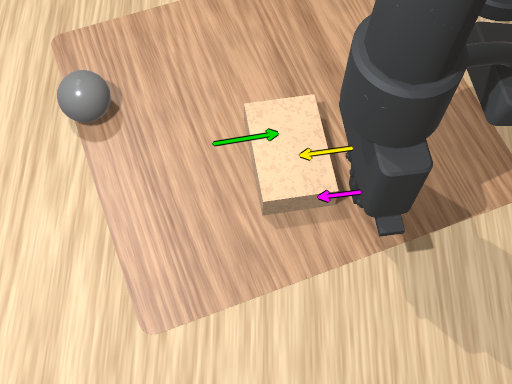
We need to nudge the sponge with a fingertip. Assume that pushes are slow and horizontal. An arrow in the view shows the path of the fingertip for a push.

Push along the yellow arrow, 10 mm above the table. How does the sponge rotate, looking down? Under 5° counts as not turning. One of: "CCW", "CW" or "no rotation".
no rotation
